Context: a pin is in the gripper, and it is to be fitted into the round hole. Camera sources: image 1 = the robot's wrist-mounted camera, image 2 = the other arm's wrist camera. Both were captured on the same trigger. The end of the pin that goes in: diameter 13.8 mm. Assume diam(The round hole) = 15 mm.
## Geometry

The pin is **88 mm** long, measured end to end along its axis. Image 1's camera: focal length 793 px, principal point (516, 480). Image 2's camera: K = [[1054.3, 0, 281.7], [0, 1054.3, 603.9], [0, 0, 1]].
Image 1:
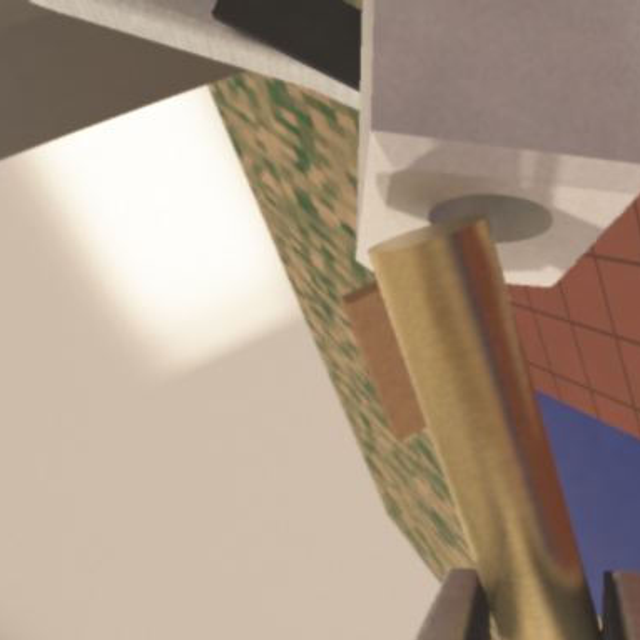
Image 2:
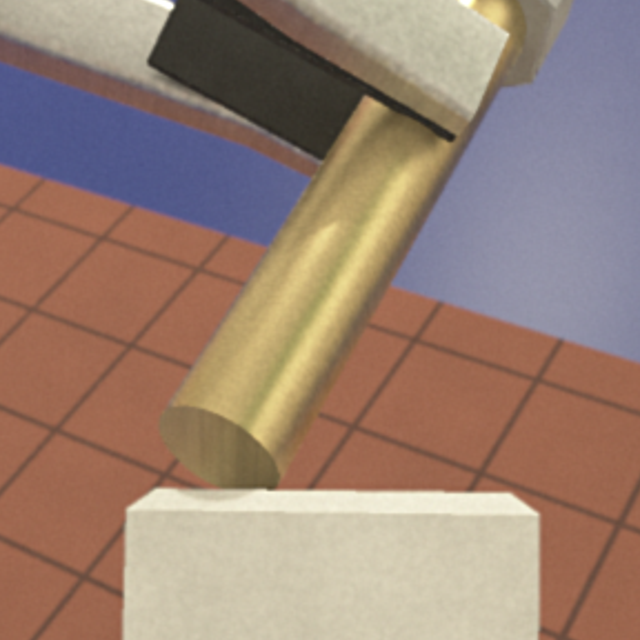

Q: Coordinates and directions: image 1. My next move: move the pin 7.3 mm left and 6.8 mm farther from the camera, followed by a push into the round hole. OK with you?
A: Not yet. That move goes the wrong way. Swing the pin's rear end 18 degrees left and 28 degrees closer to the camera, pivoting on its tip. Move the pin 7.3 mm right and 6.8 mm farther from the camera. Then push it straight in.
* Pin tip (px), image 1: (427, 232)
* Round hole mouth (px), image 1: (490, 220)
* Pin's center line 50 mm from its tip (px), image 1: (540, 598)
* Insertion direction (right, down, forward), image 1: [0.01, -1.00, 0.06]
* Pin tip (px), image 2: (218, 453)
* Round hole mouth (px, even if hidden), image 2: (276, 508)
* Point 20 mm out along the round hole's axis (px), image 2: (280, 326)
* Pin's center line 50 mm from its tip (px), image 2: (407, 137)
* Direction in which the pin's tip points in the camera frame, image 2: [-0.43, 0.81, -0.39]
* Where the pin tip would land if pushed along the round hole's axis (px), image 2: (217, 496)
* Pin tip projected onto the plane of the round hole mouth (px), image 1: (427, 193)
